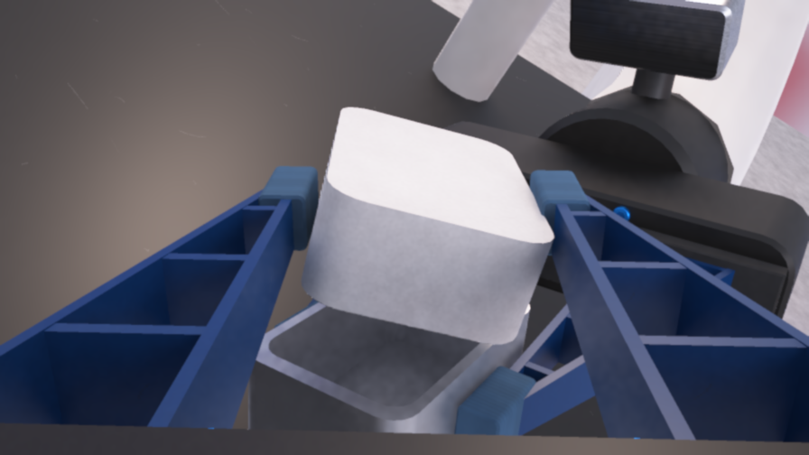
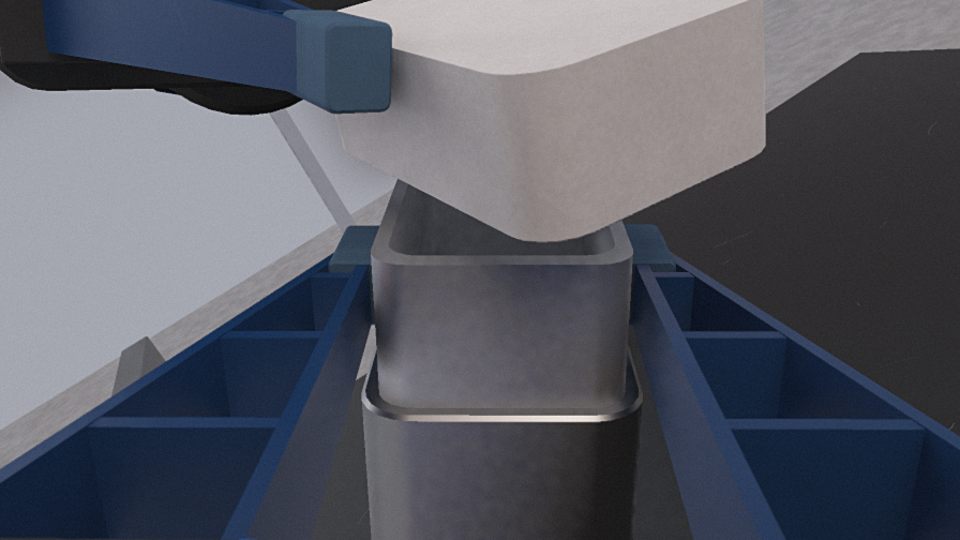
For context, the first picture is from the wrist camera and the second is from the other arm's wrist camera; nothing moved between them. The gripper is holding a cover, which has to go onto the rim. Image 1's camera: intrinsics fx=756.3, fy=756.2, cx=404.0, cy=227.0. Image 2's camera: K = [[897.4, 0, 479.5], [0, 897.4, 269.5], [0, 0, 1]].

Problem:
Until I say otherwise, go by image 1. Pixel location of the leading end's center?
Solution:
(406, 254)
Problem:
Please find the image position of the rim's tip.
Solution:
(400, 324)
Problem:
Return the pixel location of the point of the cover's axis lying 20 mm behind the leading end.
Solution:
(434, 164)
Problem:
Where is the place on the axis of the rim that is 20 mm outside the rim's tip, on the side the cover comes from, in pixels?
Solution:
(409, 233)
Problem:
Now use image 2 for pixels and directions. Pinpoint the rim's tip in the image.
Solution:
(501, 200)
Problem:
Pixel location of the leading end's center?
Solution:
(533, 143)
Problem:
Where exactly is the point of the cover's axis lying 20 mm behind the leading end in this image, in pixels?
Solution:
(513, 6)
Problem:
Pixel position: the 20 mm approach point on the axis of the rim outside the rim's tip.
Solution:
(501, 74)
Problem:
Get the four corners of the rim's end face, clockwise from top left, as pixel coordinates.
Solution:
(406, 155), (596, 154), (638, 264), (365, 265)
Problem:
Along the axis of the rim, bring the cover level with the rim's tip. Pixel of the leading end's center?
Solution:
(532, 216)
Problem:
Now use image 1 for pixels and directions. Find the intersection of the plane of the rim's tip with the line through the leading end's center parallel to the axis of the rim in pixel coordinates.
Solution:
(402, 302)
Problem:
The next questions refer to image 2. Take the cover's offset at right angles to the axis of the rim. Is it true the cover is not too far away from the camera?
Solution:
Yes
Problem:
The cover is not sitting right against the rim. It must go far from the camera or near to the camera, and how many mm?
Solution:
Far from the camera, by 8.0 mm.
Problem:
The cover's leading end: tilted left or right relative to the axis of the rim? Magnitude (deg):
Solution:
right, 9°
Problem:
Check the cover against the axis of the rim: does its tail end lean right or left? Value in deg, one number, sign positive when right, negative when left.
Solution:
-9
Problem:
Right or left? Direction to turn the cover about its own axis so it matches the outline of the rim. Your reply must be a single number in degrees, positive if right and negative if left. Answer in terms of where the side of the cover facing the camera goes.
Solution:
-34
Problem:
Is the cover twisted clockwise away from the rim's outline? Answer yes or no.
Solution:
No
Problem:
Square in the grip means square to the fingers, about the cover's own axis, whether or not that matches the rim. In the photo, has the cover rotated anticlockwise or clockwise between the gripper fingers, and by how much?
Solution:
It has rotated 3° anticlockwise between the fingers.
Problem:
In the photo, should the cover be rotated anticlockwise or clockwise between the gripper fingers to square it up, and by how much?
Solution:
It should be rotated 3° clockwise between the fingers.
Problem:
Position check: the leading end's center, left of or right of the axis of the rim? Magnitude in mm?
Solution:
right, 4.9 mm
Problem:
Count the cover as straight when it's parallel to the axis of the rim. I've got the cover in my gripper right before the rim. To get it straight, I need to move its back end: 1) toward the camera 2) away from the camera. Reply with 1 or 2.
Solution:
2
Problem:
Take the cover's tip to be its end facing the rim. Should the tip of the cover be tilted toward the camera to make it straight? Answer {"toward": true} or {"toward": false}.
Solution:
{"toward": true}
